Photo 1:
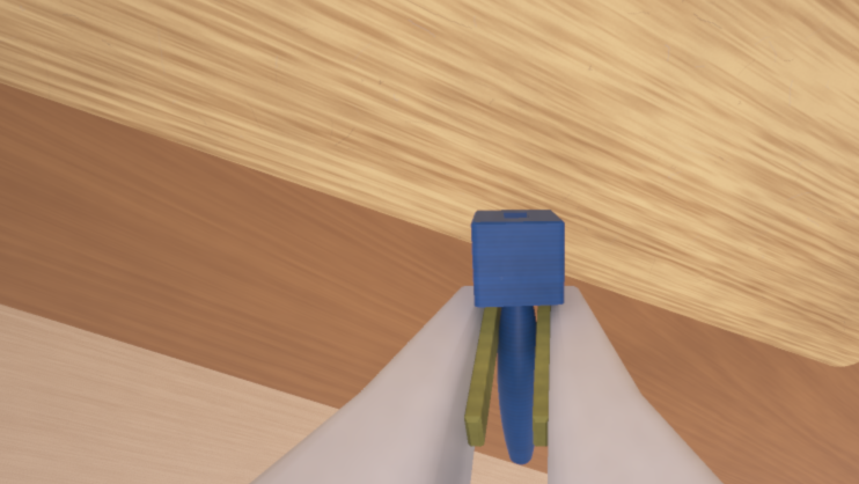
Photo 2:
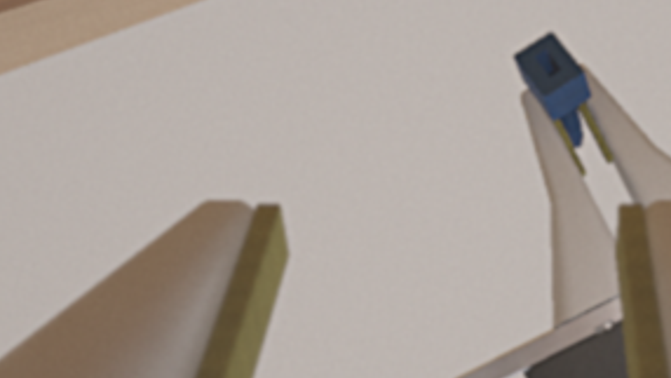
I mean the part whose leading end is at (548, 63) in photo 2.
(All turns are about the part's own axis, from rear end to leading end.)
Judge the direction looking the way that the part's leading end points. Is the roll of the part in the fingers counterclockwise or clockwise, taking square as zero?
Clockwise
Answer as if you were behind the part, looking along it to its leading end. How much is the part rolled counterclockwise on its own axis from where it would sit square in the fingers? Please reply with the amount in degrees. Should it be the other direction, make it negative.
-6.6
